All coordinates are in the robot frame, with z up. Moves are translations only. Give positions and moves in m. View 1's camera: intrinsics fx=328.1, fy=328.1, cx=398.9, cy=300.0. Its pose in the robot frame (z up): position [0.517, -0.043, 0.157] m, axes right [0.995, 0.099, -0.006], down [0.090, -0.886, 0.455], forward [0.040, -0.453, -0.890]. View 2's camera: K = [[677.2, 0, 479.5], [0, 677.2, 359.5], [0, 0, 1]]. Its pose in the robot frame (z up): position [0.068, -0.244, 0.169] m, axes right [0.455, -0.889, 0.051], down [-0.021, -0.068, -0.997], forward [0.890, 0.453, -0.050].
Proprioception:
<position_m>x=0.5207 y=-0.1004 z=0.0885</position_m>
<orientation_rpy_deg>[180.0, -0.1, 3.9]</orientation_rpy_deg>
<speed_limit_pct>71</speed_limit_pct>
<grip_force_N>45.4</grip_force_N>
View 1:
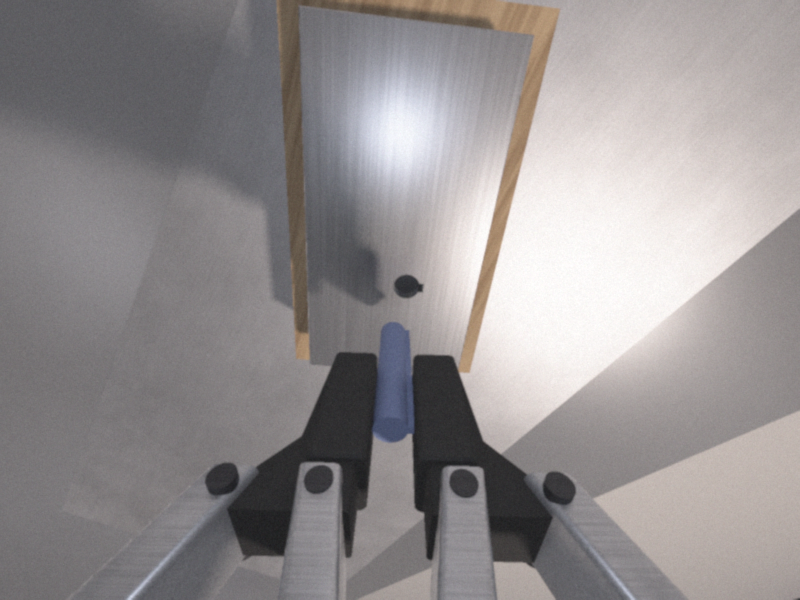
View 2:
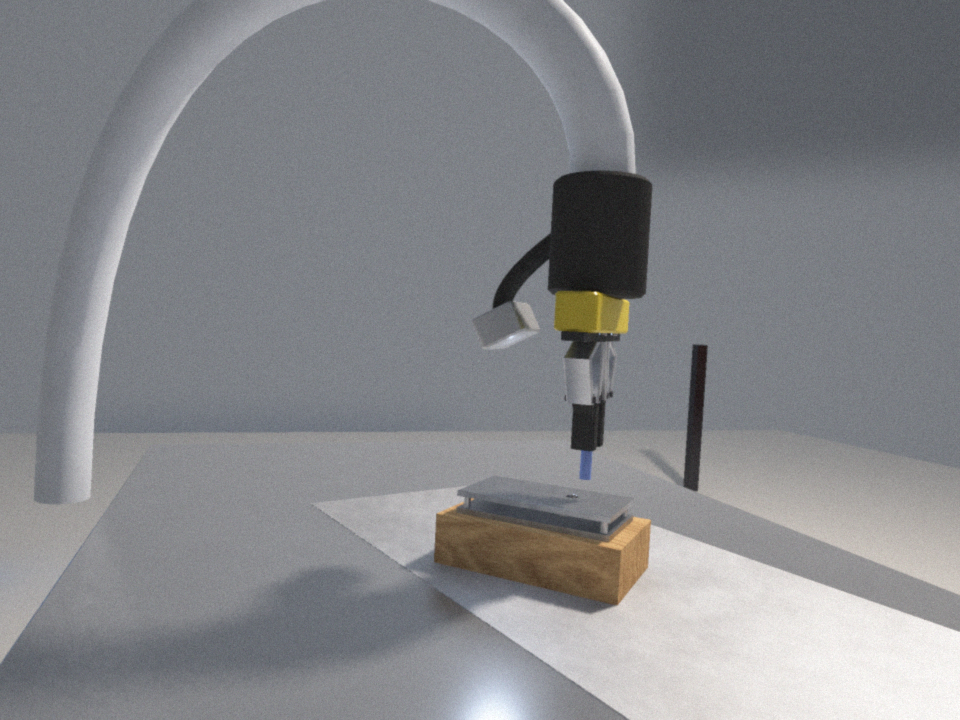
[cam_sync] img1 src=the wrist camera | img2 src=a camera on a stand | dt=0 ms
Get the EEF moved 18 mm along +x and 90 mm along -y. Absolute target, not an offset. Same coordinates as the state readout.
x=0.5387 y=-0.1904 z=0.0885
